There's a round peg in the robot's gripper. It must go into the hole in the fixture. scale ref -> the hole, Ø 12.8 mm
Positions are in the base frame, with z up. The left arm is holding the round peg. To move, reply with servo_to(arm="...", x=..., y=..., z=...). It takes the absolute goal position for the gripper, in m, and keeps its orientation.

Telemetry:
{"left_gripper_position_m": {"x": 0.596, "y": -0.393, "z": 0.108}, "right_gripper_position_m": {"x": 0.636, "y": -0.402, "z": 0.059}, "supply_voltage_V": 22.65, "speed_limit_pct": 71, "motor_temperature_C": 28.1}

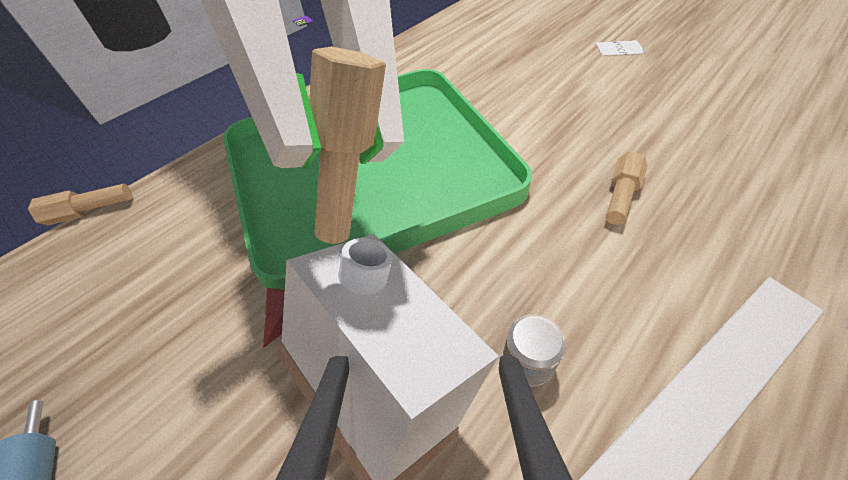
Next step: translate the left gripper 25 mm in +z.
servo_to(arm="left", x=0.596, y=-0.393, z=0.133)
